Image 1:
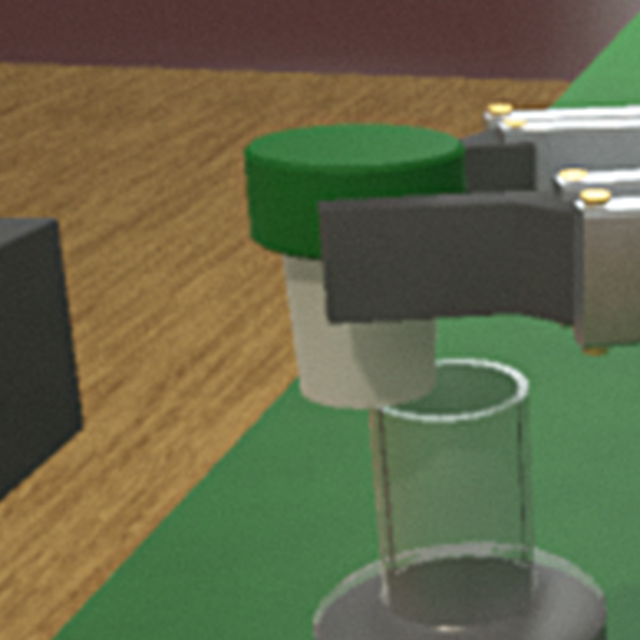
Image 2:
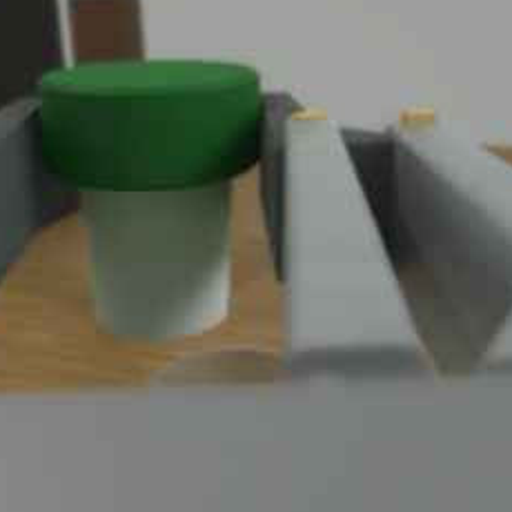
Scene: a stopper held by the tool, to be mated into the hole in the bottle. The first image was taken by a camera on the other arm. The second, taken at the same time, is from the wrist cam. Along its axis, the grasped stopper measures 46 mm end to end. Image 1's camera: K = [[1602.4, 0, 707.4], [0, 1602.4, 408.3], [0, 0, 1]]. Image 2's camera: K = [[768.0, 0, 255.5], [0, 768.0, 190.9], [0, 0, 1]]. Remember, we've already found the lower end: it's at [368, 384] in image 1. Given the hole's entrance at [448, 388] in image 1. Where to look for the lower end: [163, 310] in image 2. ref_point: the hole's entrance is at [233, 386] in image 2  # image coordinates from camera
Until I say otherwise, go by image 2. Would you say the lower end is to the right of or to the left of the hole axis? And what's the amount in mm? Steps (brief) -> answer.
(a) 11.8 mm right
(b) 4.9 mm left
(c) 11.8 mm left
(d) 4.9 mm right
Lower end at [163, 310], hole at [233, 386]
Gap along the axis ≈ 7.9 mm
Pushed straight in, it lands at [166, 347]
Its miss has a component of 64.1 px to the left
Scale that way ≈ 5.42 px/mm
Offset = 64.1 / 5.42 = 11.8 mm
Final answer: c

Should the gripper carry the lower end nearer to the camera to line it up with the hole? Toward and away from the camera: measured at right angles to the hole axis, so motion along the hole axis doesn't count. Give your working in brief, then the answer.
Image 2: lower end at [163, 310], hole at [233, 386]
Image 1: lower end at [368, 384], hole at [448, 388]
Let g be the gap along the axis, d the offset away from image 2's camera, and s the offset to the right in image 2
s ≈ -11.8 mm
In image 2 it looks 15.1 mm out along the axis: 0.88 g + 0.48 d + 0.02 s = 15.1
In image 1 it looks -14.9 mm across the axis (right is positive): -0.98 d - 0.21 s = -14.9
Solving: g = 7.8 mm, d = 17.7 mm
Final answer: Yes

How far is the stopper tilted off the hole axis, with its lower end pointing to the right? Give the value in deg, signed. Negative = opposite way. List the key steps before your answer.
Lower end at [163, 310]
30 mm back along its center line: [155, 159]
If it were straight, that would be at [150, 158]
The difference has a component of 5.0 px to the right
At about 5.51 px/mm, that's 5.0 / 5.51 = 0.9 mm
Its tail end leans asin(0.9 / 30) = 2° that way, so its lower end points to the left
Final answer: -2

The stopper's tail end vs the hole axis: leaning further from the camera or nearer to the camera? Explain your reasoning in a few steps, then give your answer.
Lower end at [163, 310]
30 mm back along its center line: [155, 159]
If it were straight, that would be at [150, 158]
The difference has a component of 1.0 px nearer to the camera
At about 1.13 px/mm, that's 1.0 / 1.13 = 0.9 mm
Its tail end leans asin(0.9 / 30) = 2° that way, so its lower end points further from the camera
Final answer: Nearer

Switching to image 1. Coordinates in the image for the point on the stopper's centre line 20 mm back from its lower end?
[362, 282]

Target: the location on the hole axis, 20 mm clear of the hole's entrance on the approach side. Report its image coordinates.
[442, 294]

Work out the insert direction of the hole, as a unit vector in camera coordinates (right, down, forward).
[-0.01, 0.92, 0.39]

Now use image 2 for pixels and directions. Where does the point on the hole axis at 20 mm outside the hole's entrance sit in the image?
[226, 278]

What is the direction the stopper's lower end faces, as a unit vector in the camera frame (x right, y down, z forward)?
[0.01, 0.96, 0.28]

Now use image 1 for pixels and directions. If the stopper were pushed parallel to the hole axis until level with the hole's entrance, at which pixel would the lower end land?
[371, 423]
